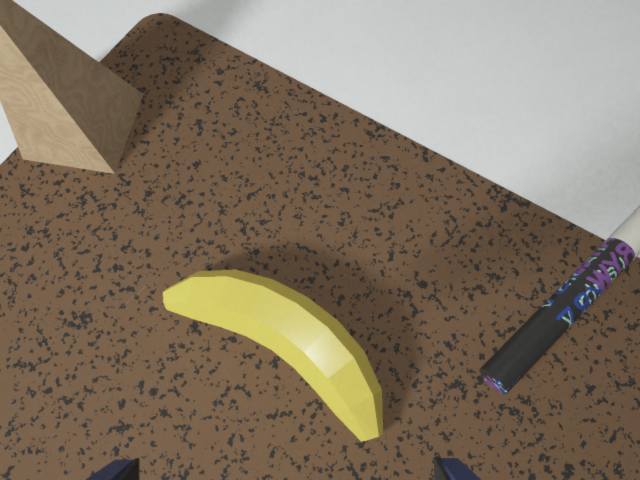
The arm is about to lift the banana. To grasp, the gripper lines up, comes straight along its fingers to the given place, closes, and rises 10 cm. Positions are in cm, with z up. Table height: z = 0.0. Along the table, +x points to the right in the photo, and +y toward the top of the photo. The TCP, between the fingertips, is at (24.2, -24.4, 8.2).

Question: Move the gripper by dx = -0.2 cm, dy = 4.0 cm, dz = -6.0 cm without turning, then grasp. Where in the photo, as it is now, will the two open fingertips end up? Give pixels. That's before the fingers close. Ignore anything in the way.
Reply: (192, 357) and (391, 356)

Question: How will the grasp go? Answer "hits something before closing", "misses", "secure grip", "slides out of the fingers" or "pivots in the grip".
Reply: slides out of the fingers
